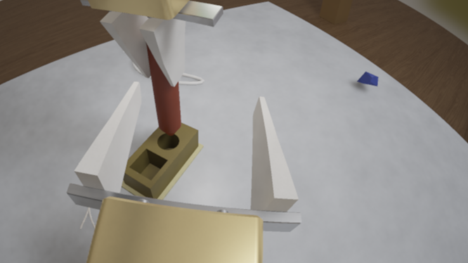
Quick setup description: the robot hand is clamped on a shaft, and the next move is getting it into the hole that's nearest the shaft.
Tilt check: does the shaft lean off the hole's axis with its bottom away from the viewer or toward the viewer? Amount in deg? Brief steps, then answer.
Bottom at (170, 133)
50 mm back along its center line: (166, 98)
If it were straight, that would be at (166, 98)
The difference has a component of 0.0 px away from the viewer
At about 0.7 px/mm, that's 0.0 / 0.7 = 0.0 mm
Its back end leans asin(0.0 / 50) = 0° that way
Final answer: 0°
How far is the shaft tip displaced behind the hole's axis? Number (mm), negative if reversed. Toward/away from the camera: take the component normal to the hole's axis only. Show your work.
Bottom at (170, 133), hole at (168, 141)
Gap along the axis ≈ 7.8 mm
Pushed straight in, it lands at (171, 137)
Its miss has a component of 3.0 px away from the viewer
Scale that way ≈ 0.7 px/mm
Offset = 3.0 / 0.7 = 4.3 mm
Final answer: 4.3
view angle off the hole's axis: 40°
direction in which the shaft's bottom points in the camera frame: [0.02, 0.69, 0.73]
